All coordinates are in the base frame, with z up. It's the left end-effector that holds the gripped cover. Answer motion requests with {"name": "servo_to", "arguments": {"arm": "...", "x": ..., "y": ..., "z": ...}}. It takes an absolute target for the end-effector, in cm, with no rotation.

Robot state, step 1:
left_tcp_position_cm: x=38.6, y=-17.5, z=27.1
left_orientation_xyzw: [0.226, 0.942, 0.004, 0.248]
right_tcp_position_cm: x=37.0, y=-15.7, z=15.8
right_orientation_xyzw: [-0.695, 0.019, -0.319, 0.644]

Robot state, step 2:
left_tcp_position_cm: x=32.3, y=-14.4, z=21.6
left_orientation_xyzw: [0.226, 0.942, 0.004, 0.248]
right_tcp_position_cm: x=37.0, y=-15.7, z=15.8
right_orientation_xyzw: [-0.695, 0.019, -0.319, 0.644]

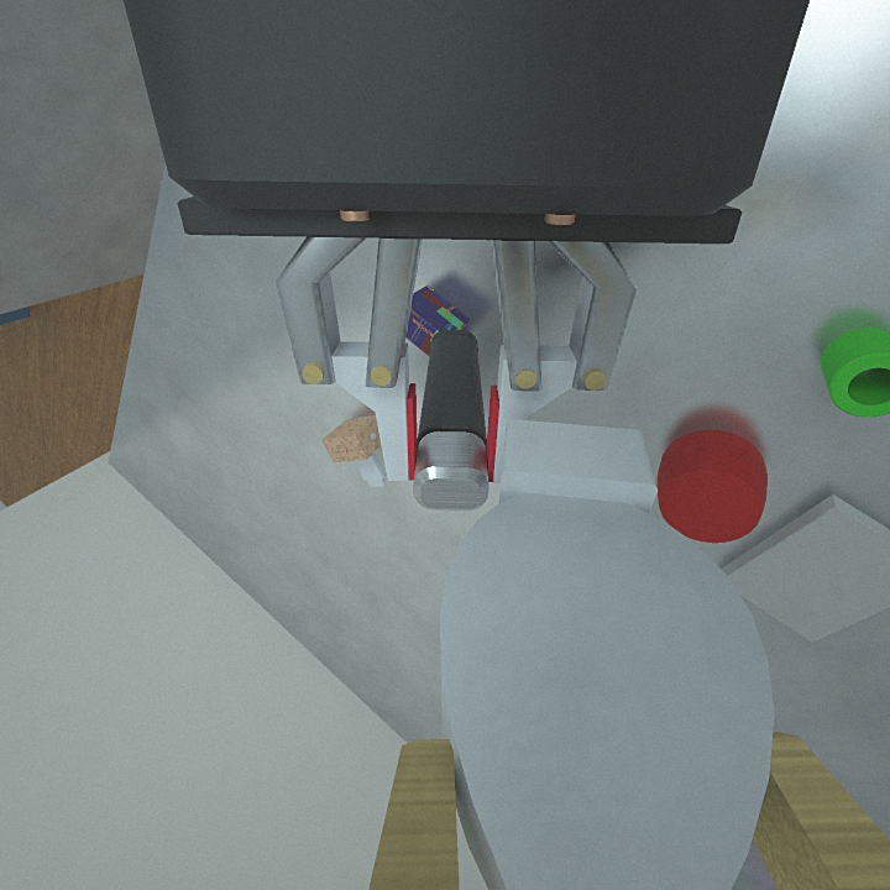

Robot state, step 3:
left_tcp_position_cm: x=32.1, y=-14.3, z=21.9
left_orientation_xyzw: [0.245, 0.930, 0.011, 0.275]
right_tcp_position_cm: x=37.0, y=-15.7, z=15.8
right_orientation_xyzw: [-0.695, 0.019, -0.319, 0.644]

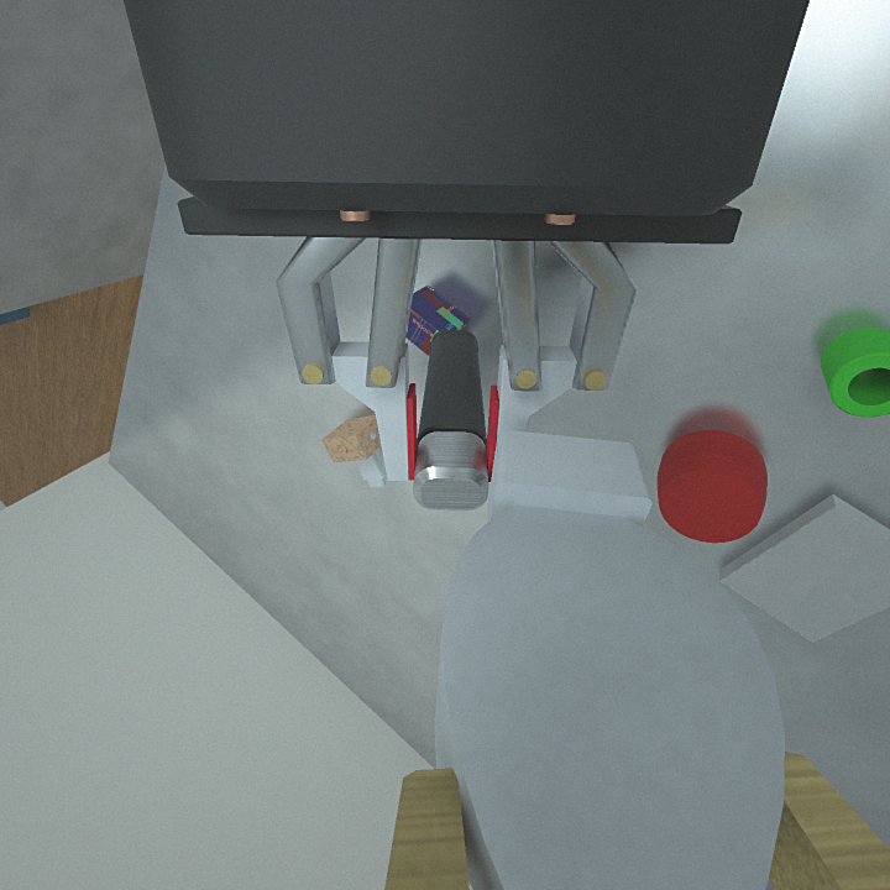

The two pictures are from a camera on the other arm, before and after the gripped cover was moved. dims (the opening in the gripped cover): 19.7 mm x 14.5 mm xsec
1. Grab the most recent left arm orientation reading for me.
[0.245, 0.930, 0.011, 0.275]

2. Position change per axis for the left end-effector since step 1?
x=-6.5, y=3.2, z=-5.2
